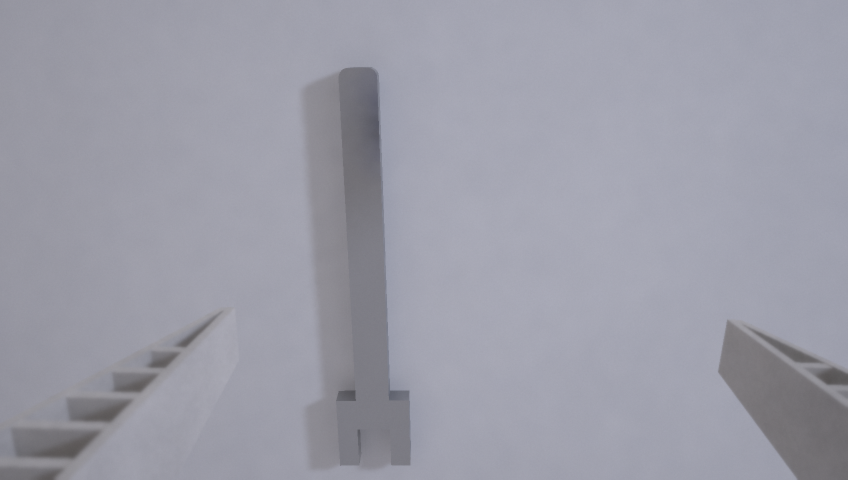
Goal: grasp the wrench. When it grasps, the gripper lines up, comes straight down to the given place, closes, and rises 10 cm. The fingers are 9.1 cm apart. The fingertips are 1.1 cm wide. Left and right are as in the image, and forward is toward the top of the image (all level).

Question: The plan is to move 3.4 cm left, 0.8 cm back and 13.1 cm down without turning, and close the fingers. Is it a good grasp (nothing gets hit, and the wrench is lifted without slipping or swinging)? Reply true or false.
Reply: true

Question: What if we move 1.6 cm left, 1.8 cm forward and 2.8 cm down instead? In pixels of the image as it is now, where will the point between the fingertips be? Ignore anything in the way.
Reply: (398, 207)

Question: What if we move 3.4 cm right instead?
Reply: (662, 341)

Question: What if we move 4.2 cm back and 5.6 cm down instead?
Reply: (461, 385)

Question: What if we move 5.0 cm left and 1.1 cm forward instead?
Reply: (205, 282)

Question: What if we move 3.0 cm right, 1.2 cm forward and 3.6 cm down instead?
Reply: (597, 228)

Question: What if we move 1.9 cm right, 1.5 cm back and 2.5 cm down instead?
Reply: (551, 351)

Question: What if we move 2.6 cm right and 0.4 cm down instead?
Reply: (612, 330)
